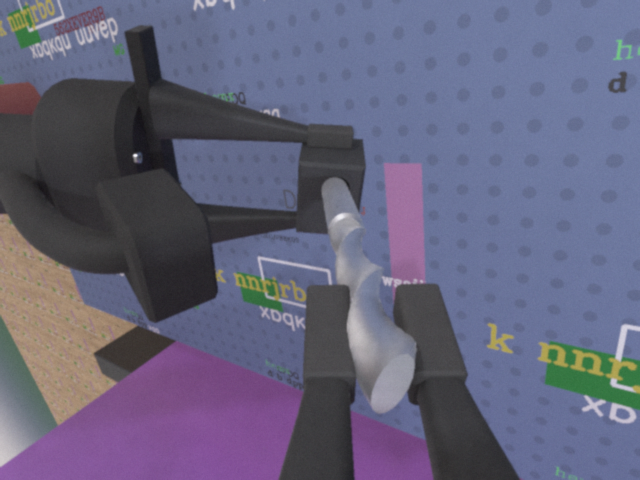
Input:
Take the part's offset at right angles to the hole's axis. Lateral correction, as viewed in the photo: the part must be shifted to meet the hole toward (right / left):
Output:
Right
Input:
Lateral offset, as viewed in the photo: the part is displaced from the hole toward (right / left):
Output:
Left
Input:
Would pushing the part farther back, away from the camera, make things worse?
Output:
No
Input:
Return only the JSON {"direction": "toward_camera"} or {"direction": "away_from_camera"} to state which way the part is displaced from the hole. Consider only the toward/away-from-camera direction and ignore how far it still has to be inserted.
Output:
{"direction": "toward_camera"}
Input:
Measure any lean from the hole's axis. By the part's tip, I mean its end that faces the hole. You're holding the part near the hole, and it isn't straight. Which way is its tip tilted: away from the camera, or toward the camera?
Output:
away
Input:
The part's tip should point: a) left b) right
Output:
b
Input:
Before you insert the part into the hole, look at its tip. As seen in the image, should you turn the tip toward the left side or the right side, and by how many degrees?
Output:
The right side, 4 degrees
